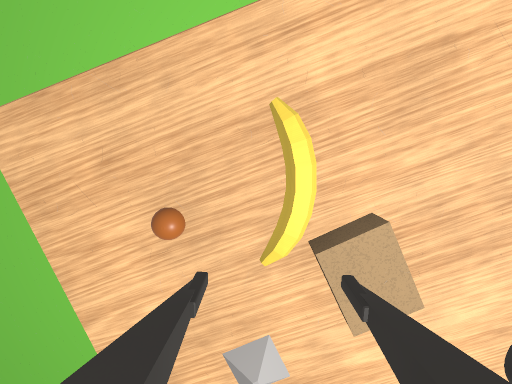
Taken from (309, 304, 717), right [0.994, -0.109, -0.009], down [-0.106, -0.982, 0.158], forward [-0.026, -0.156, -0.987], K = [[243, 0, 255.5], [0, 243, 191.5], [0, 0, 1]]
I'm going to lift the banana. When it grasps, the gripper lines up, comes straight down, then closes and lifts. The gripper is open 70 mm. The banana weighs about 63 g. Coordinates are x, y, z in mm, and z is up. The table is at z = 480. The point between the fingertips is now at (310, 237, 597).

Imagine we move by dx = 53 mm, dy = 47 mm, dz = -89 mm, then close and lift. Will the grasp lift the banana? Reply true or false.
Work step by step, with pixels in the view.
Open fingertips: (283, 167) and (365, 169)
Their height above the table: 28 mm
Way in: clear.
Between the pads: nothing. They close 4 mm short of it.
Answer: false
